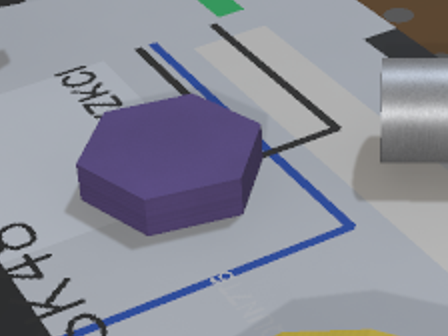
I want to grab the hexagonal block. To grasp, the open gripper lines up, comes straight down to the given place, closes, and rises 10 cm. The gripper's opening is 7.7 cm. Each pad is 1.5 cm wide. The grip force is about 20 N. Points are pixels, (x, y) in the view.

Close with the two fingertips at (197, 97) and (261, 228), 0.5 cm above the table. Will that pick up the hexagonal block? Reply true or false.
true
